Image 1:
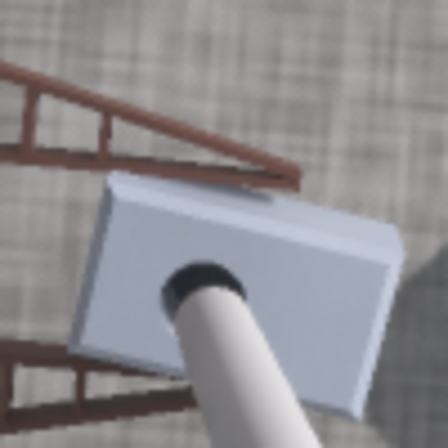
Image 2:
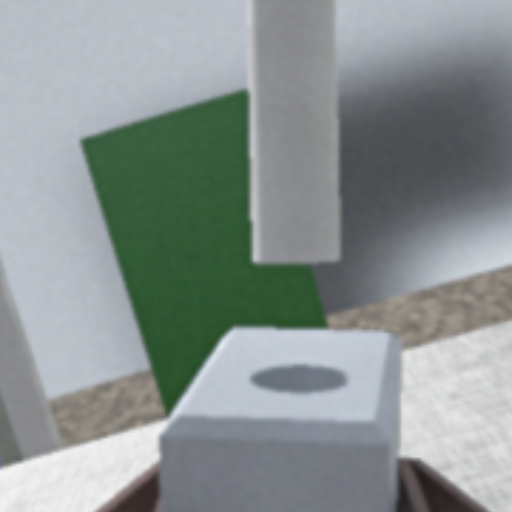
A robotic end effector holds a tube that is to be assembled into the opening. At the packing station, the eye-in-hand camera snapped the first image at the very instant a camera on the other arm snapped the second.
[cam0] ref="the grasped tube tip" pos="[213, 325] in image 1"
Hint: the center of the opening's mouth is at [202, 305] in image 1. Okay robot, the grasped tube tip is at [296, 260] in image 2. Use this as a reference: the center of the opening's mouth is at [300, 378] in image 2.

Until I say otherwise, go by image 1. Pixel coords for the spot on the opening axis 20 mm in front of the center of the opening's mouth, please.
[196, 336]
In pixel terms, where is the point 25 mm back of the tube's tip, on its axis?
[231, 369]
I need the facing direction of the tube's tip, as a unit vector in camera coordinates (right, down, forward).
[-0.11, -0.31, 0.95]
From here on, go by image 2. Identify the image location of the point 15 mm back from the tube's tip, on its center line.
[294, 134]
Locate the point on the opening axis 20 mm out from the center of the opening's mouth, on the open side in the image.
[300, 213]
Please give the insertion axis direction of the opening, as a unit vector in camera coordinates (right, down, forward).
[0.01, 0.94, 0.33]
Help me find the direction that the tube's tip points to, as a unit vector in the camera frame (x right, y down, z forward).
[0.02, 0.98, 0.21]
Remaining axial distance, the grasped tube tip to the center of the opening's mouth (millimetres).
14.1 mm
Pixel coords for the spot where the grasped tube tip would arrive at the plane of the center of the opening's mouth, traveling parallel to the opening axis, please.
[297, 374]
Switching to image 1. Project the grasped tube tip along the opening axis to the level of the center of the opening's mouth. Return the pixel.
[217, 304]
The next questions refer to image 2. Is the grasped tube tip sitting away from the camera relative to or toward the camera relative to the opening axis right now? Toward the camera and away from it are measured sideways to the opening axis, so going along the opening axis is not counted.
away
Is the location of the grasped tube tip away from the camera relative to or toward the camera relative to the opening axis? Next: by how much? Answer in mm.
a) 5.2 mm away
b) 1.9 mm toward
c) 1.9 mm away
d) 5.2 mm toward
c
